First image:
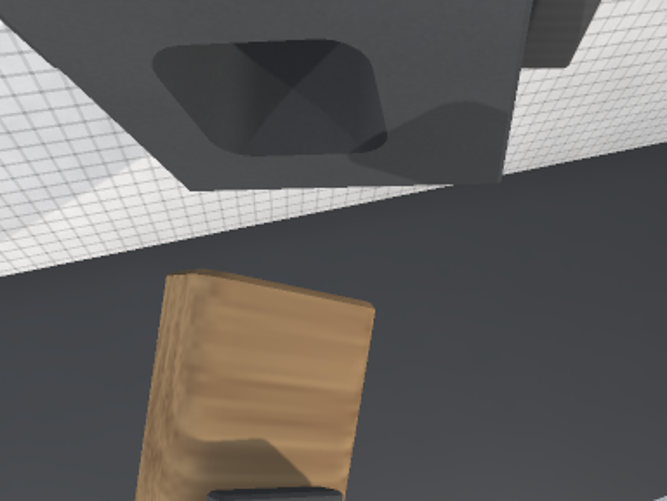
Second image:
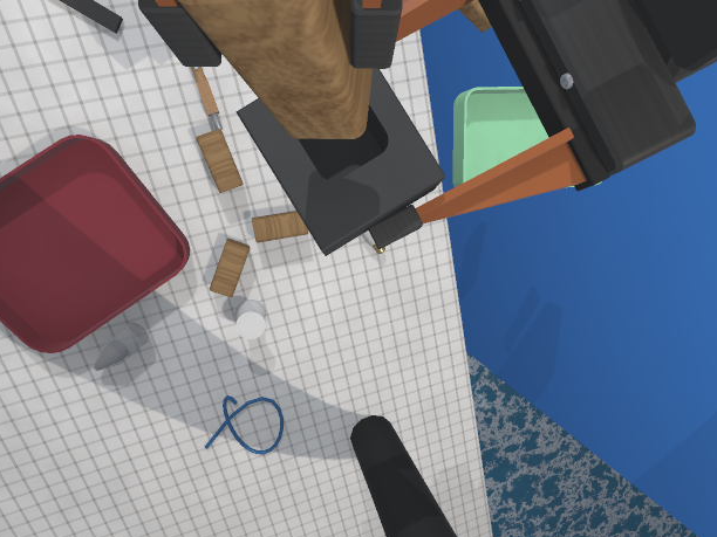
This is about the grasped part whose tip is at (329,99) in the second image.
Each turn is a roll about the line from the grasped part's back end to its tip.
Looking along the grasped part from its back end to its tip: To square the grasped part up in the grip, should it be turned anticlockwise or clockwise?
Anticlockwise
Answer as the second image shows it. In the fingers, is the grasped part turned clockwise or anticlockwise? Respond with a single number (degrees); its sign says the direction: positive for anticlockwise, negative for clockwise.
-6
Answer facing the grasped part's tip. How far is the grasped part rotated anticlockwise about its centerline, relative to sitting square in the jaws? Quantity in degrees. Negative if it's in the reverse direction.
6
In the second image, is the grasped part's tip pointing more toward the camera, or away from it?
Away
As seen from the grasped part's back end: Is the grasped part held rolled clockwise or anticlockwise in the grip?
Clockwise
